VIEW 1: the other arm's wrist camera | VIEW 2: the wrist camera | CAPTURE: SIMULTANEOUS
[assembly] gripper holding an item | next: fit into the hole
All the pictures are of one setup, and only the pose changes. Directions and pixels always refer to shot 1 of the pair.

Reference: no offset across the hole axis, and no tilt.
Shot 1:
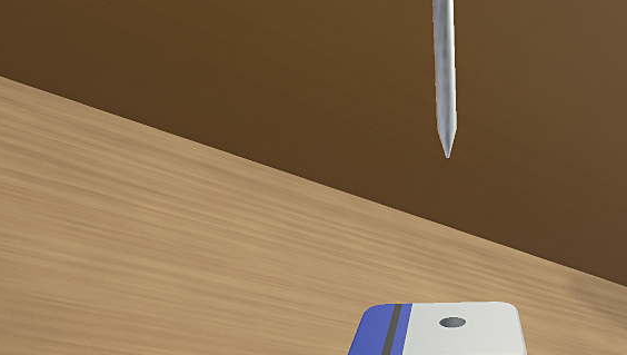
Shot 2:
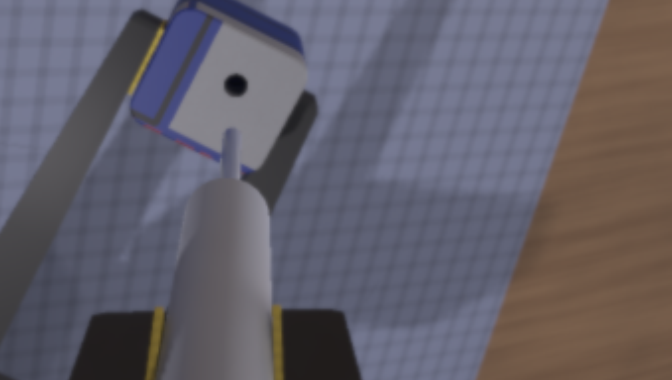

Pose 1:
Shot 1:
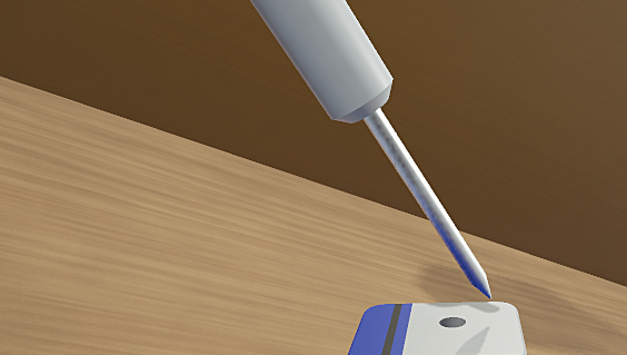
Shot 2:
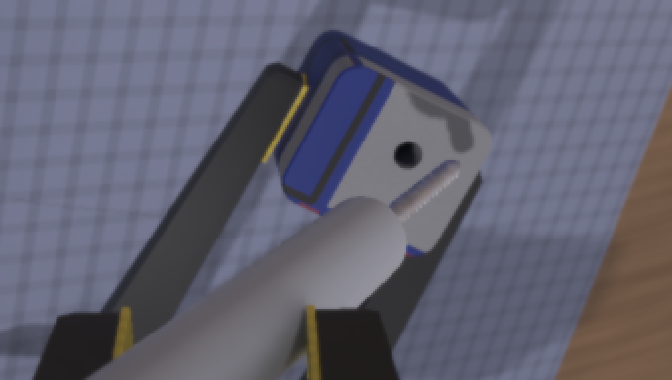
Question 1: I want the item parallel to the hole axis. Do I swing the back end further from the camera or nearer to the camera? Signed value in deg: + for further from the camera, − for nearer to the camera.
12.9
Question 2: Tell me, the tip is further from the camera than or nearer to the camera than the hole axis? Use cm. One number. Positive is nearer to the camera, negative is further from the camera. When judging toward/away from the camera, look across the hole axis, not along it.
-0.31
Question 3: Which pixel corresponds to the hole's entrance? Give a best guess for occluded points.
(452,322)

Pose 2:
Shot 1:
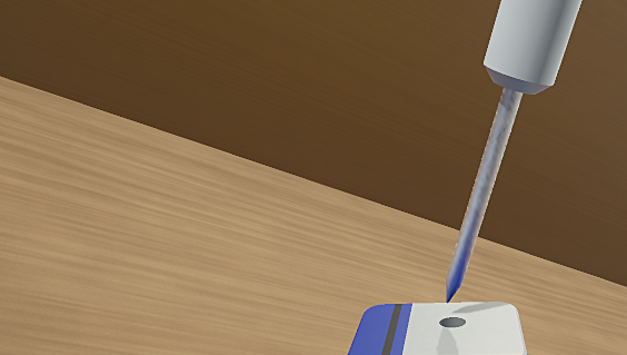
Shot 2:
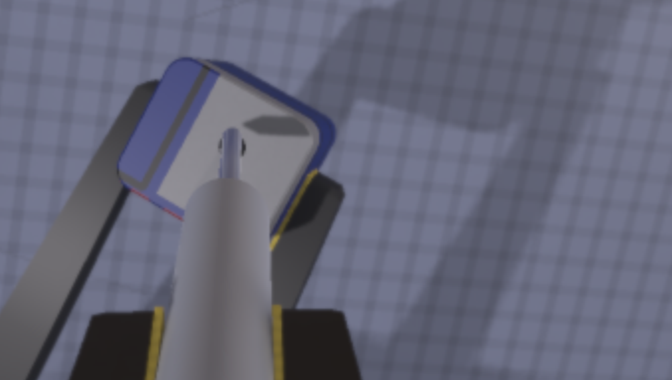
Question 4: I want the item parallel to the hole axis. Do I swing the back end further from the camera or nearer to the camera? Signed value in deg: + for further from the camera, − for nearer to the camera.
8.2
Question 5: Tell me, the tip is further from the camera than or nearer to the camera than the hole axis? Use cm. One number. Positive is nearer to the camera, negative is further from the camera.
-0.31
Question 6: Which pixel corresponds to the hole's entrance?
(452,322)
